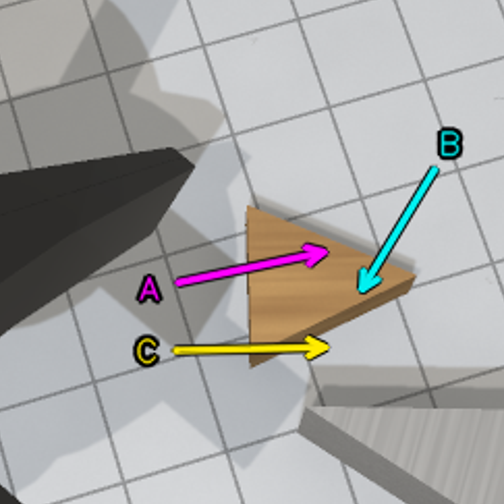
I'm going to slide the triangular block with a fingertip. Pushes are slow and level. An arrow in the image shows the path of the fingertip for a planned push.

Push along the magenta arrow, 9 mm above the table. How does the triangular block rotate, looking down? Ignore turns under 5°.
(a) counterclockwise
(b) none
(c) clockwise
c
